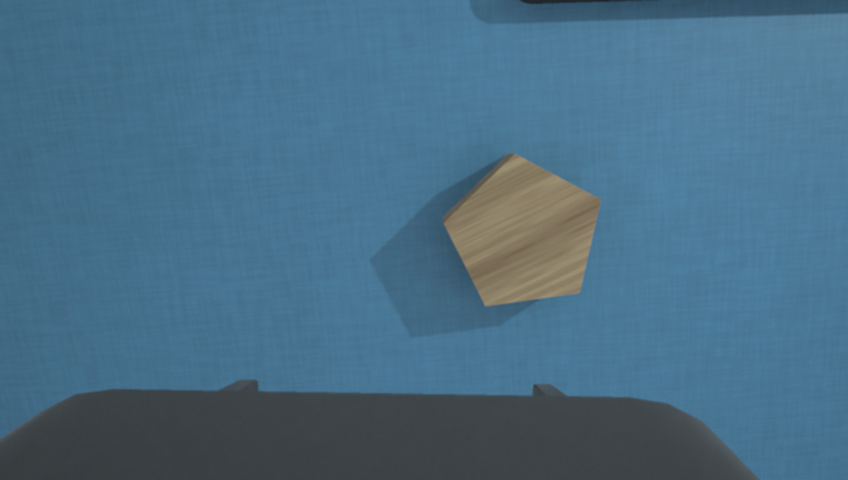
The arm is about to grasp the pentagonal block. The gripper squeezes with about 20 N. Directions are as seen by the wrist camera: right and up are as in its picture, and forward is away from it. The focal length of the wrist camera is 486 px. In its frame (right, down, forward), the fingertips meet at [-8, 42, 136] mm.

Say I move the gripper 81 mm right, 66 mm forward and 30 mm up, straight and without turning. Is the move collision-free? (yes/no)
no

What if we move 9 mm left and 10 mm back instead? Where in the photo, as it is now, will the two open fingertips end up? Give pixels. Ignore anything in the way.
[210, 398] and [506, 403]
